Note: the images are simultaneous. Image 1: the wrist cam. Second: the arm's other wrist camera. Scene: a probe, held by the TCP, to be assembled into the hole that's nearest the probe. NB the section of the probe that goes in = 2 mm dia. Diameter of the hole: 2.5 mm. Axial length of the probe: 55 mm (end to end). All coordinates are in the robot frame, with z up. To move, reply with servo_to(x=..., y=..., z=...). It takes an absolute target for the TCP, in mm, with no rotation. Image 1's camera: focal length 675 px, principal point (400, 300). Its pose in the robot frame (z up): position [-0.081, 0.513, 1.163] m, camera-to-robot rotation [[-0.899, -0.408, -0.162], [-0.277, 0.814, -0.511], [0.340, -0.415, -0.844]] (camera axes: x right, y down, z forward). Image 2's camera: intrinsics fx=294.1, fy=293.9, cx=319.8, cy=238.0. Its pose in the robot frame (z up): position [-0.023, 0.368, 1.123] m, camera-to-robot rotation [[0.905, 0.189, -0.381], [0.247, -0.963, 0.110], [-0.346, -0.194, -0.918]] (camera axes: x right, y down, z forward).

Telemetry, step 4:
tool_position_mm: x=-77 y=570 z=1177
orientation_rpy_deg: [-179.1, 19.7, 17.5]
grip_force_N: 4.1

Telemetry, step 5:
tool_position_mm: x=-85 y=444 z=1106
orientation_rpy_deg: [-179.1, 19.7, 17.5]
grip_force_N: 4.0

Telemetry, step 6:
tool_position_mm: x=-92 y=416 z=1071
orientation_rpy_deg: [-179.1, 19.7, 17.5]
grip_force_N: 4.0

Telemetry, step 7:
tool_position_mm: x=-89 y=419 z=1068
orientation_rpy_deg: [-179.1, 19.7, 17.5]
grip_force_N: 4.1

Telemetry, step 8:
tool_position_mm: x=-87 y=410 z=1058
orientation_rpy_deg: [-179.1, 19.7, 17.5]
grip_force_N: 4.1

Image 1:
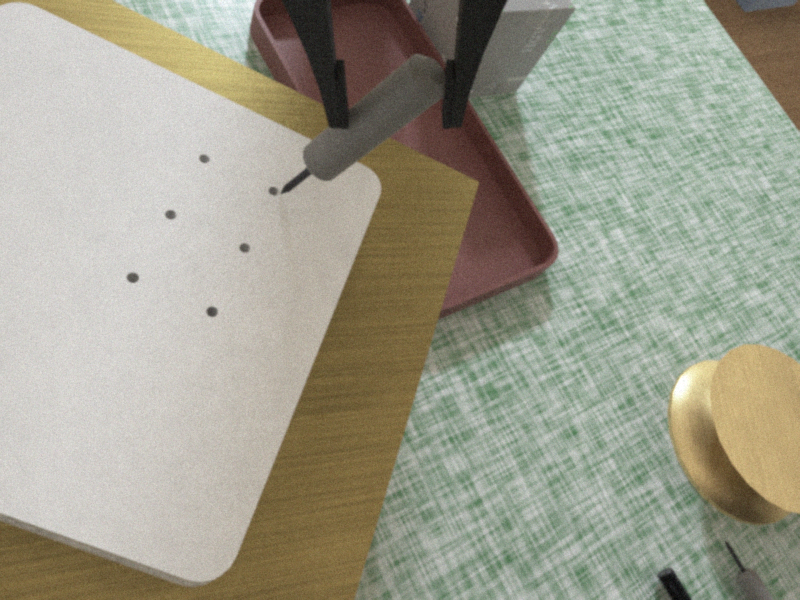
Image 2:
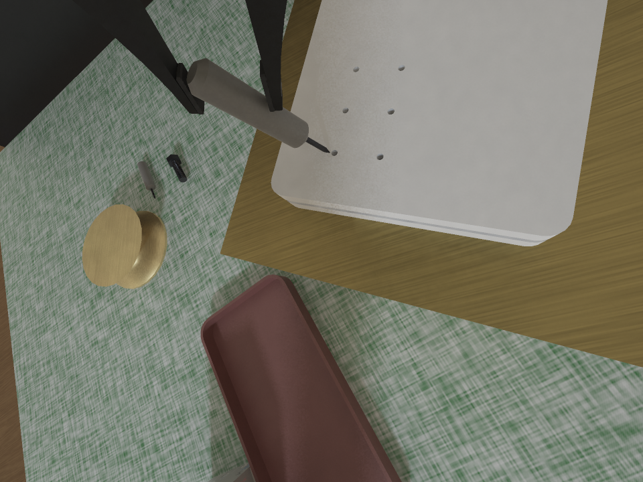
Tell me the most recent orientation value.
[-179.1, 19.7, 17.5]
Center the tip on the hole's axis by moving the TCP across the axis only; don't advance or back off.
servo_to(x=-85, y=410, z=1058)
